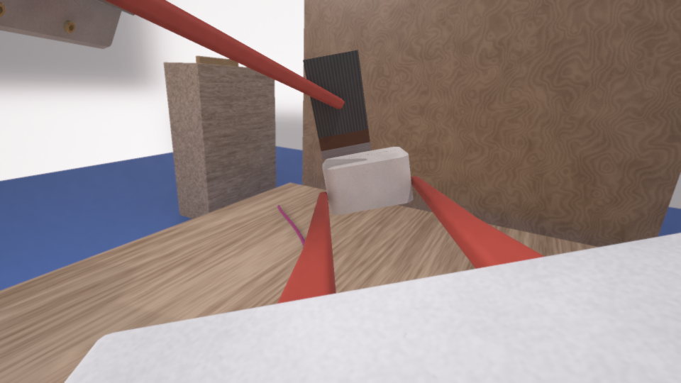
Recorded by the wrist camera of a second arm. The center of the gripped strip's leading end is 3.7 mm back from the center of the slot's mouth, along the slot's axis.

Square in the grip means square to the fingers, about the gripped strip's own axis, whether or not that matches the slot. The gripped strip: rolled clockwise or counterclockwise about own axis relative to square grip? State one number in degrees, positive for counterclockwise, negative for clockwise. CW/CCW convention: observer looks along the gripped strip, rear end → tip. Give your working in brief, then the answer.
Across its tip, its midline runs from (323, 159) to (370, 150)
Square in the fingers, that would run from (323, 159) to (370, 150)
So it's rolled about 0°
Answer: 0

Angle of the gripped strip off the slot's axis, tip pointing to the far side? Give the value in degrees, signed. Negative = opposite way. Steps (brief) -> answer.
If it were straight, the gripped strip would be seen about 78° from end-on
It's seen about 69° from end-on
Its rear end leans 78 - 69 = 9° to the near side, so its tip points to the far side
Answer: 9

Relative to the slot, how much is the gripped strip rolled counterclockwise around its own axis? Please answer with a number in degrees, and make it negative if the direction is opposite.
1

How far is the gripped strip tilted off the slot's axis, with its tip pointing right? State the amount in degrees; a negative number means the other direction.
0

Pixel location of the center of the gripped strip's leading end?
(346, 154)

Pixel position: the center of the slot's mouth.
(371, 153)

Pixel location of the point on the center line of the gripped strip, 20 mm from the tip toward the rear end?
(339, 110)

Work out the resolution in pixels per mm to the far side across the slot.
0.4

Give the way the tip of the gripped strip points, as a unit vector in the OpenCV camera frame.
[0.16, 0.88, 0.45]

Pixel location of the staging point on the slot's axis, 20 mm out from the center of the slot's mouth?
(365, 111)

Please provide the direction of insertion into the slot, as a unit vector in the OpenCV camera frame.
[0.16, 0.94, 0.30]

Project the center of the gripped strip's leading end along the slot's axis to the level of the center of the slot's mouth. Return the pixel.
(348, 162)

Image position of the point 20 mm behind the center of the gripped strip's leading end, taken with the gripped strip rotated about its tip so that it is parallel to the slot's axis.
(339, 109)

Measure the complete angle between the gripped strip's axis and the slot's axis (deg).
9
